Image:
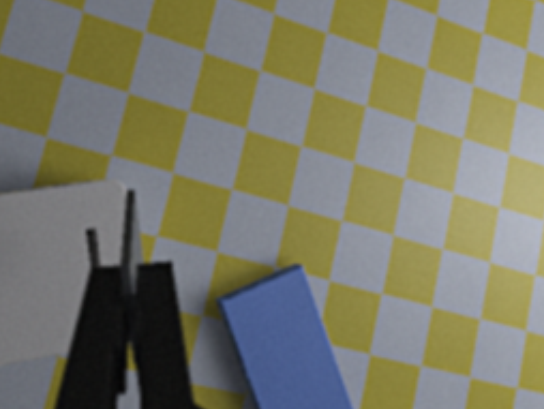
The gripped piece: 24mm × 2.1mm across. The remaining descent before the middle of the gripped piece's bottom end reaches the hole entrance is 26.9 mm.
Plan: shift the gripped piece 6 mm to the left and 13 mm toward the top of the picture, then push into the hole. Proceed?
Not yet. That move goes the wrong way. Swing the gripped piece's back end 12° to the right and 26° toward the top of the picture, pivoting on its leading end. Shift the gripped piece 6 mm to the left and 13 mm toward the bottom of the picture. Then slide it straight in.
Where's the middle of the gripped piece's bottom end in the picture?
(135, 231)
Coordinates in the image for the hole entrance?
(96, 271)
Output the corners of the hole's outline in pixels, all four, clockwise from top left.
(85, 229), (96, 227), (106, 313), (95, 315)
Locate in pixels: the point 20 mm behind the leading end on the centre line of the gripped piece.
(133, 280)
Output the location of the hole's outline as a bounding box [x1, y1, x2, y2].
[85, 227, 106, 315]
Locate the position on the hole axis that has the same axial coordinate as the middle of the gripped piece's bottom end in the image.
(110, 287)
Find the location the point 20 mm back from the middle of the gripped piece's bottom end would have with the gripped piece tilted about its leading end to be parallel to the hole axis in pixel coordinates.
(154, 239)
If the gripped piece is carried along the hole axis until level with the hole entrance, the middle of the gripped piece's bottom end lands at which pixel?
(117, 224)
